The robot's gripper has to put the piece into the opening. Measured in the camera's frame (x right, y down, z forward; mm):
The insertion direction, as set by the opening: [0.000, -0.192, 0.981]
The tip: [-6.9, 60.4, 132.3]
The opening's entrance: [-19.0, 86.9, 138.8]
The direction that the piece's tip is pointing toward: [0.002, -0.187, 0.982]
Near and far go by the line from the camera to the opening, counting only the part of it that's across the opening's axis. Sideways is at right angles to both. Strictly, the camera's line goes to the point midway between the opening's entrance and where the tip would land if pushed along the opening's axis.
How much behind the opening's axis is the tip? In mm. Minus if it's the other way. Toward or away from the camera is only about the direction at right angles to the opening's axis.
-28.6

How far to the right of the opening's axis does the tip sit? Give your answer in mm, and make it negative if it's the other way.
8.5

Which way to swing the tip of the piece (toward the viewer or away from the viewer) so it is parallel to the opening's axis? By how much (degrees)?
0°
